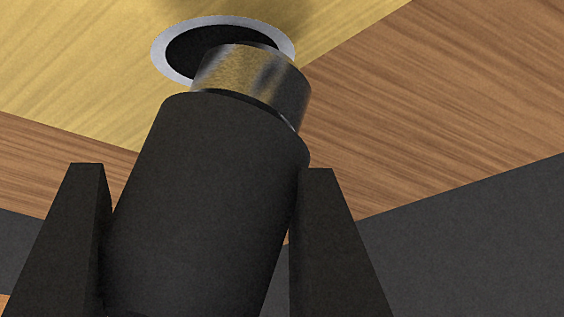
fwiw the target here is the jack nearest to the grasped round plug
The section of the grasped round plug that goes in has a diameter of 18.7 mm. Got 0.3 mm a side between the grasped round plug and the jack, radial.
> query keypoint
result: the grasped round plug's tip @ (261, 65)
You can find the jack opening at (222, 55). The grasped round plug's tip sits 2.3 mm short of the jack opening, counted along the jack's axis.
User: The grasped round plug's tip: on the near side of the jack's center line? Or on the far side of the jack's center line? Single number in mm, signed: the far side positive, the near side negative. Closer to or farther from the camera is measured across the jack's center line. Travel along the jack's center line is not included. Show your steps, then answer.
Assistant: Tip at (261, 65), jack at (222, 55)
Gap along the axis ≈ 2.3 mm
Pushed straight in, it lands at (261, 53)
Its miss has a component of 2.1 px to the near side
Scale that way ≈ 3.13 px/mm
Offset = 2.1 / 3.13 = 0.7 mm
Answer: -0.7

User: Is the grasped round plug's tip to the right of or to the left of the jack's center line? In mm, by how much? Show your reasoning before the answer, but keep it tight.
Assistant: Tip at (261, 65), jack at (222, 55)
Gap along the axis ≈ 2.3 mm
Pushed straight in, it lands at (261, 53)
Its miss has a component of 39.0 px right
Scale that way ≈ 6.01 px/mm
Offset = 39.0 / 6.01 = 6.5 mm
Answer: Right, 6.5 mm

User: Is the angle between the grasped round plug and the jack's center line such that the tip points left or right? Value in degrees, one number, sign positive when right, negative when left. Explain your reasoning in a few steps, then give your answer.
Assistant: Tip at (261, 65)
30 mm back along its center line: (197, 228)
If it were straight, that would be at (264, 241)
The difference has a component of 67.1 px left
At about 6.84 px/mm, that's 67.1 / 6.84 = 9.8 mm
Its tail end leans asin(9.8 / 30) = 19° that way, so its tip points right
Answer: 19

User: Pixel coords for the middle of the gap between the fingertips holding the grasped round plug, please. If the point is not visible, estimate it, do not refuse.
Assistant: (200, 185)

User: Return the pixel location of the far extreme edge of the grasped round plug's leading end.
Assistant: (260, 85)

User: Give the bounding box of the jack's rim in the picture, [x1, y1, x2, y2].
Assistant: [165, 24, 279, 83]

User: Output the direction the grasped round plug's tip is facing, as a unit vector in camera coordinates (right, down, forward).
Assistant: [0.37, -0.80, 0.47]

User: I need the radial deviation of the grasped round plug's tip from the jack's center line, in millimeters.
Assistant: 6.5 mm
